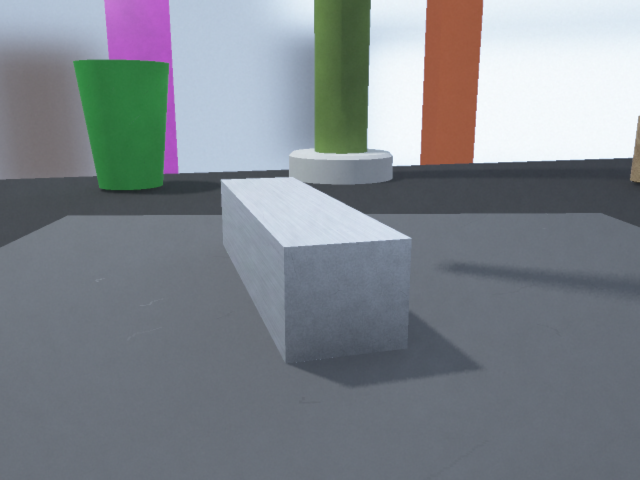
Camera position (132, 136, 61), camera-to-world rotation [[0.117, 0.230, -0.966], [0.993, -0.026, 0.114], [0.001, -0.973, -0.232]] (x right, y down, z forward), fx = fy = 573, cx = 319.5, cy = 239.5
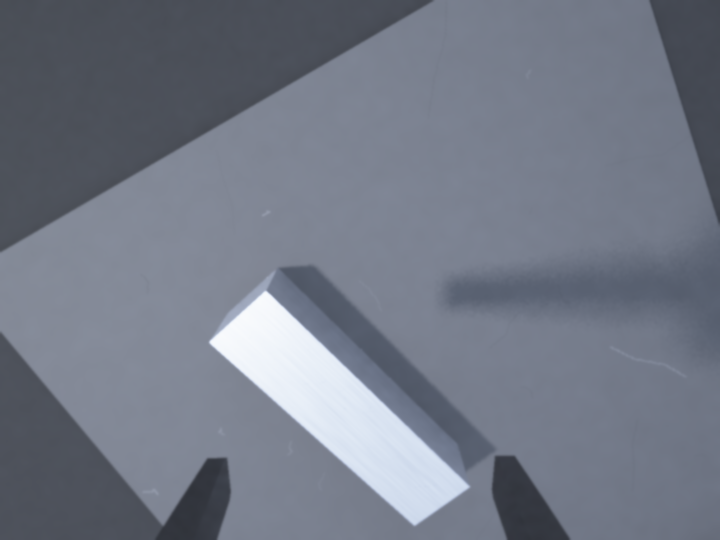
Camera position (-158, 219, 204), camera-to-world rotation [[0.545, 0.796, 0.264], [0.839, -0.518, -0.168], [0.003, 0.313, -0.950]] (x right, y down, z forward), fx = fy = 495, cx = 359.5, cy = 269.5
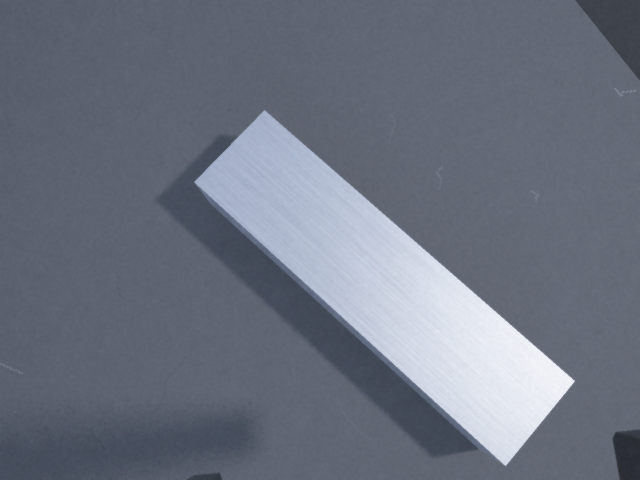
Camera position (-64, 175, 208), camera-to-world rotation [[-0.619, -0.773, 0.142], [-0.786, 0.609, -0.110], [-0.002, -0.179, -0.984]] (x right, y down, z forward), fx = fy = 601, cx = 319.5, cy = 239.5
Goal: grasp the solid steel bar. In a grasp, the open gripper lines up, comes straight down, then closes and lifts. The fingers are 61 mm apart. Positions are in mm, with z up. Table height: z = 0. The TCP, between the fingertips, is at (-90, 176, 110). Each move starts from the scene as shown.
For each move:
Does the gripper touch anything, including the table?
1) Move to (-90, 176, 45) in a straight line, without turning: No.
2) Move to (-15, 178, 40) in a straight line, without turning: No.
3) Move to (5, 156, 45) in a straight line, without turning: No.
